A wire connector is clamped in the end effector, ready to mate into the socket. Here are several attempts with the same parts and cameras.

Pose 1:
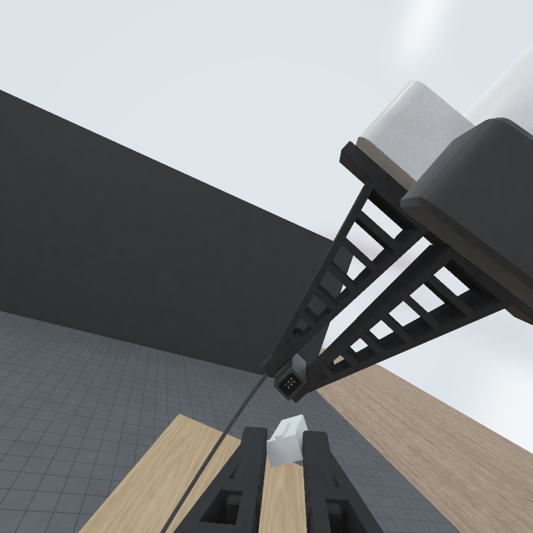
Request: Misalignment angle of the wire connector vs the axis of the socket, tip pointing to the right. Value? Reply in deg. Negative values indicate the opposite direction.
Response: 8
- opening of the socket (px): (289, 384)
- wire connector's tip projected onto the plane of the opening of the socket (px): (296, 393)

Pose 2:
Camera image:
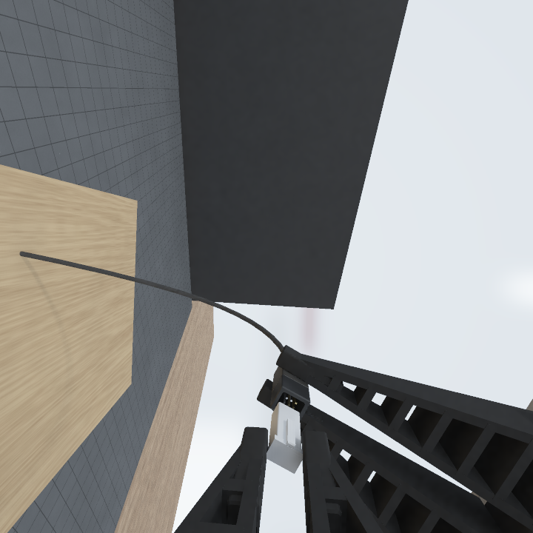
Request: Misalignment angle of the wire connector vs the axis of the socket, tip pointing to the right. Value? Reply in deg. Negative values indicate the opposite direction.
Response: 0
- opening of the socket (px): (290, 405)
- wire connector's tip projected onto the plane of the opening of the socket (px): (285, 413)

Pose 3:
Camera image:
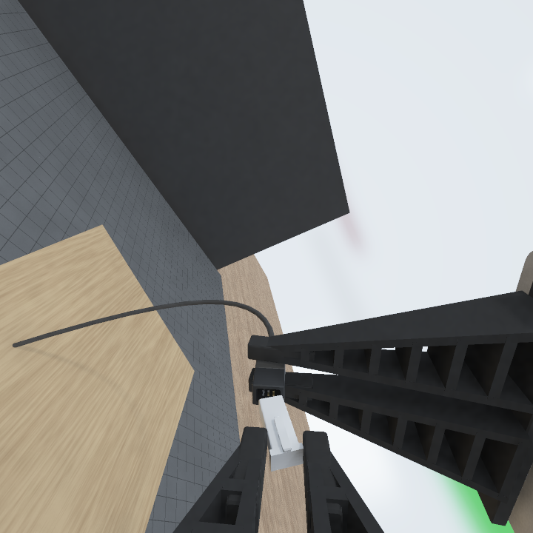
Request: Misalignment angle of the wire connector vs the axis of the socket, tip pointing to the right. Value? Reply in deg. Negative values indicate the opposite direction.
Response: -18
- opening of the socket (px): (268, 396)
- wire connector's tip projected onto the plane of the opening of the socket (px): (271, 394)

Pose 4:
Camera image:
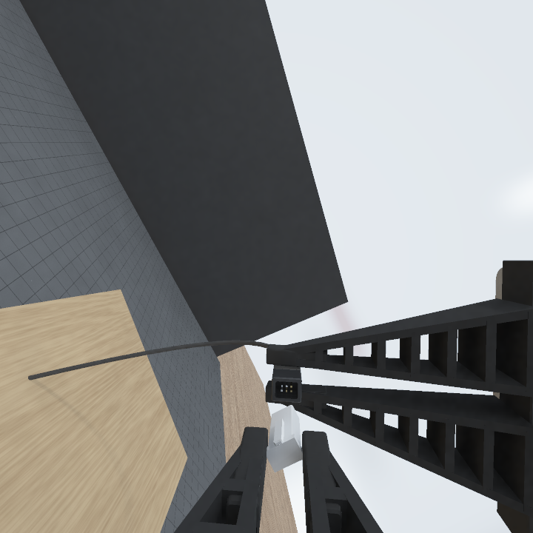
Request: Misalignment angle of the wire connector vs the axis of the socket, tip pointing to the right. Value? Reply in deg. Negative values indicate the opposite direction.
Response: 0
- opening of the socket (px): (286, 390)
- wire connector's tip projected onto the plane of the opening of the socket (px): (285, 401)

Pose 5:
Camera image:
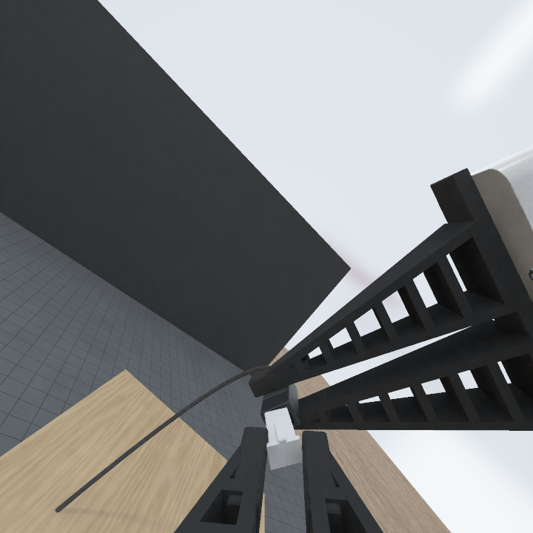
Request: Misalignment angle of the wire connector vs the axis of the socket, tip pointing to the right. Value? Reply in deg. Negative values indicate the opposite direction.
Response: -9
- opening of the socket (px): (279, 419)
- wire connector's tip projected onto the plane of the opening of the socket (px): (277, 414)

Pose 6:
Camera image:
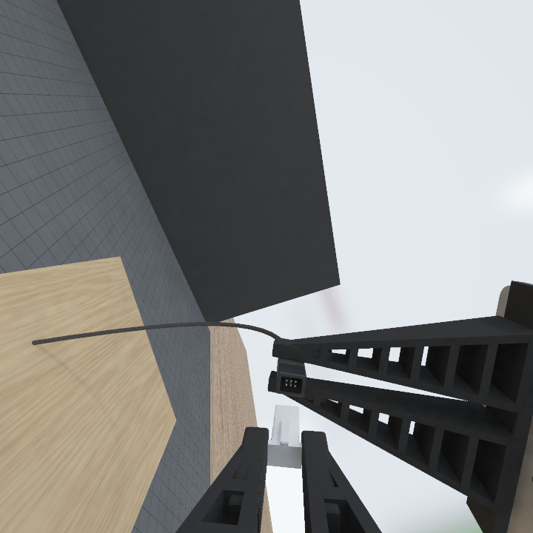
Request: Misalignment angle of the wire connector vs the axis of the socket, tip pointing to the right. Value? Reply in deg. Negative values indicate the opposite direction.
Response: 3
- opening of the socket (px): (291, 385)
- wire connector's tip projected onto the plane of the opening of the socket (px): (286, 387)
